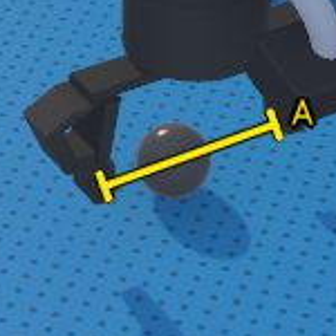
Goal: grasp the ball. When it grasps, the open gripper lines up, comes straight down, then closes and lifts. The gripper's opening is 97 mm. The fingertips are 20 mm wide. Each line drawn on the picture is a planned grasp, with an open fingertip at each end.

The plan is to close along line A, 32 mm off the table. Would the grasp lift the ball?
No
